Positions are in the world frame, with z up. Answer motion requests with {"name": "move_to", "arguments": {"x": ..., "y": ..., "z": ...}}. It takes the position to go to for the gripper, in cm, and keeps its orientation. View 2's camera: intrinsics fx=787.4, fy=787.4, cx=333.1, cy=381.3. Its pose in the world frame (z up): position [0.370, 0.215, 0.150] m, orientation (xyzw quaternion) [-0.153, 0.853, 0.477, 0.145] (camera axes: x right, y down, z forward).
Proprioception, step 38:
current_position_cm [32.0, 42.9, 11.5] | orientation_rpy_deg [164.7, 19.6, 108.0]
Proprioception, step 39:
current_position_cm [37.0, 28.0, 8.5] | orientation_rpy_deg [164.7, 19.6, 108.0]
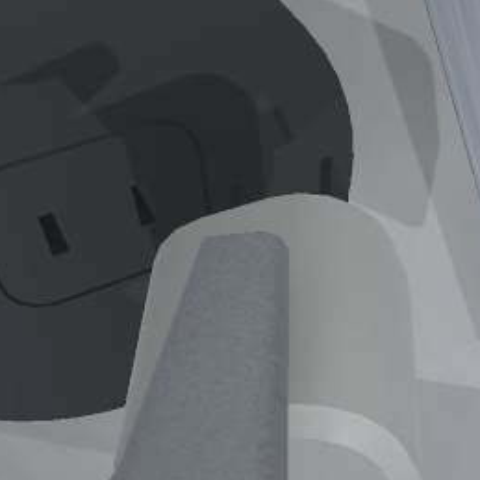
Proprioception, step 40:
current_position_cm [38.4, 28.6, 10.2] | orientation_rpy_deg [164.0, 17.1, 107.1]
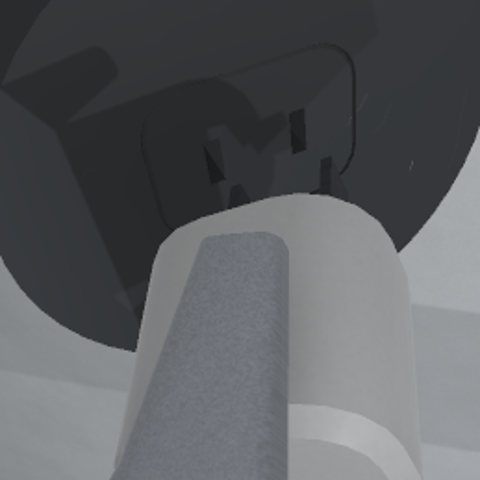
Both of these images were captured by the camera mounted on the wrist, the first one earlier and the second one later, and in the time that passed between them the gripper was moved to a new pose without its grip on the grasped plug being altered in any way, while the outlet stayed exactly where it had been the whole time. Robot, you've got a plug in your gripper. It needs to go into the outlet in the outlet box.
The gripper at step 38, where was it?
[32.0, 42.9, 11.5]
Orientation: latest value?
[164.0, 17.1, 107.1]
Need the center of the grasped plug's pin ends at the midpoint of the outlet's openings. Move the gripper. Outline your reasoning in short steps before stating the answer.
Now at [38.4, 28.6, 10.2]
Move by [0.8, 0.1, -0.6]
x: 38.4 + 0.8 = 39.2
y: 28.6 + 0.1 = 28.7
z: 10.2 - 0.6 = 9.6
Answer: {"name": "move_to", "arguments": {"x": 39.2, "y": 28.7, "z": 9.6}}
